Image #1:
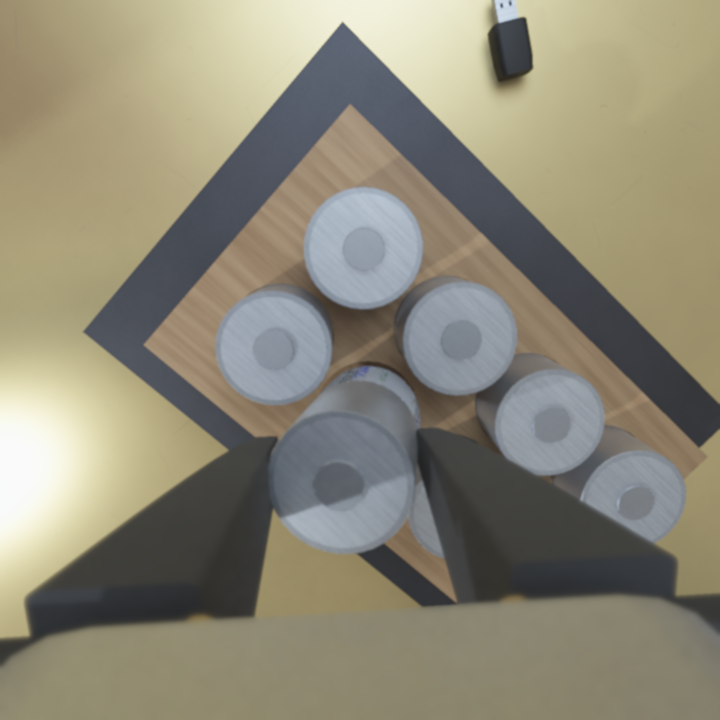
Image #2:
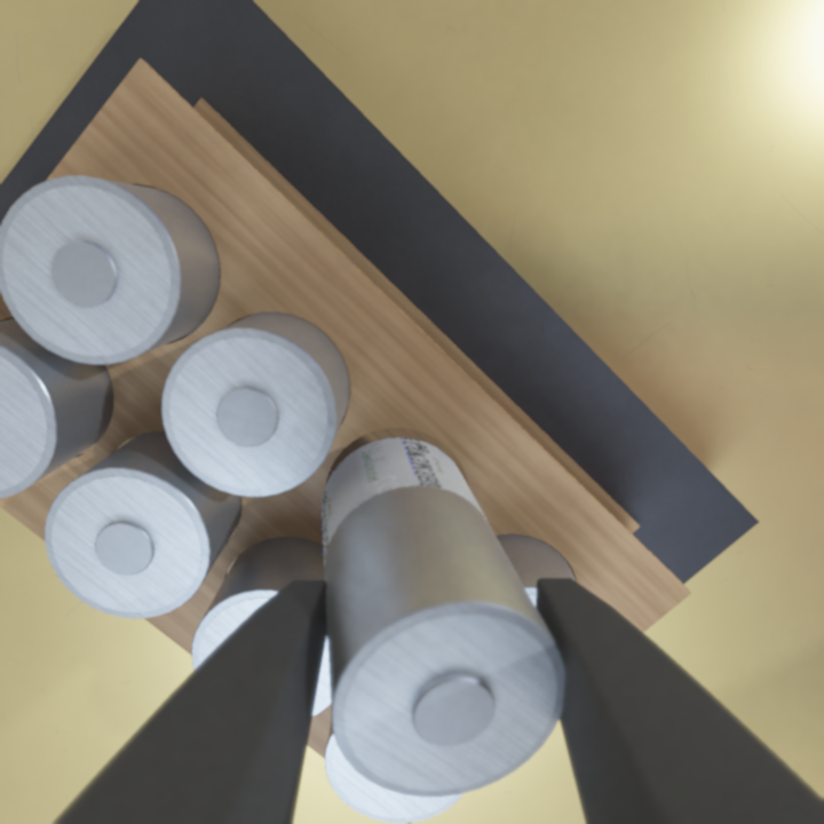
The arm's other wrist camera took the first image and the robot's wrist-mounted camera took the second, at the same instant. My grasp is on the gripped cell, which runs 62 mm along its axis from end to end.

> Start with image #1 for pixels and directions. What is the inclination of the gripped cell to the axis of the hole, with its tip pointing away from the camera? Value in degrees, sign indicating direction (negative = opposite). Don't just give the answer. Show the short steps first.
Tip at (368, 416)
50 mm back along its center line: (346, 467)
If it were straight, that would be at (380, 479)
The difference has a component of 16.3 px towards the camera
At about 3.94 px/mm, that's 16.3 / 3.94 = 4.1 mm
Its back end leans asin(4.1 / 50) = 5° that way, so its tip points away from the camera
Answer: 5

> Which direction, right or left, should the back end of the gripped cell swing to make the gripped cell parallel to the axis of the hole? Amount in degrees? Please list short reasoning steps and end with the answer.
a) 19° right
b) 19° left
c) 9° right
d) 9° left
Tip at (368, 416)
50 mm back along its center line: (346, 467)
If it were straight, that would be at (380, 479)
The difference has a component of 31.2 px left
At about 4.2 px/mm, that's 31.2 / 4.2 = 7.4 mm
Its back end leans asin(7.4 / 50) = 9° that way, so its tip points right
Answer: c
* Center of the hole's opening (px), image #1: (367, 410)
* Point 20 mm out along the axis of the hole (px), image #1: (370, 429)
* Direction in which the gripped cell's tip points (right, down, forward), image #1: [0.12, -0.15, 0.98]
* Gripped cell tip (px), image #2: (395, 505)
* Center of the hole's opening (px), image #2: (397, 497)
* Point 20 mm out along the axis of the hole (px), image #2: (394, 535)
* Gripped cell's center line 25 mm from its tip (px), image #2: (412, 565)
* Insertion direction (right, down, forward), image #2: [0.01, -0.26, 0.96]
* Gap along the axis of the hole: 5.6 mm
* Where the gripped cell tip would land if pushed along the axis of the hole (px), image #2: (395, 496)
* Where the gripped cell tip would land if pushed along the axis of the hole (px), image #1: (367, 411)

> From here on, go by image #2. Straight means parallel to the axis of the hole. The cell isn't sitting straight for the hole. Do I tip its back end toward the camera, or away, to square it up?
Toward

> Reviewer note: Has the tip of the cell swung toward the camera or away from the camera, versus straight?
The tip has swung 3° toward the camera.
